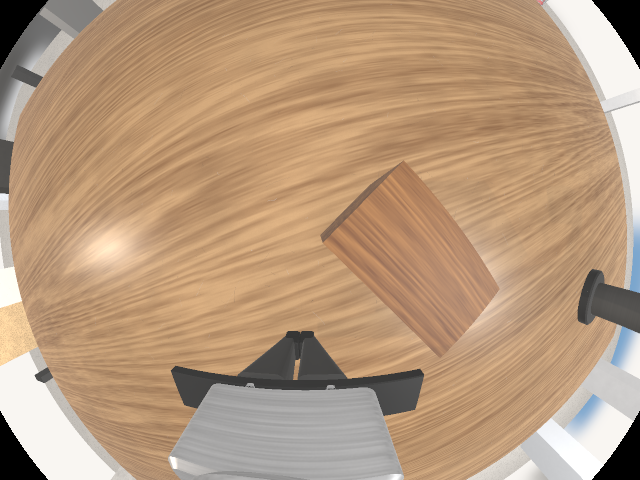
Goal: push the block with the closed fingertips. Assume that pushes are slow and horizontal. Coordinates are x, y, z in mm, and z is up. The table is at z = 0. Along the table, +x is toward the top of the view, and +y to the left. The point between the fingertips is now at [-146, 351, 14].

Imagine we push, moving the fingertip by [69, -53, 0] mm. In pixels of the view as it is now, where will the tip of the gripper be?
[381, 239]

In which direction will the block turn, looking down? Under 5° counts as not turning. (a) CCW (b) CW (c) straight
b

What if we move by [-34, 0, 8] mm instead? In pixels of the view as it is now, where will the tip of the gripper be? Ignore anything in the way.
[301, 383]

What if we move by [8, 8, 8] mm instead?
[286, 334]

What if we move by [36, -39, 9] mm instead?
[362, 294]

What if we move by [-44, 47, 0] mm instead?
[243, 381]
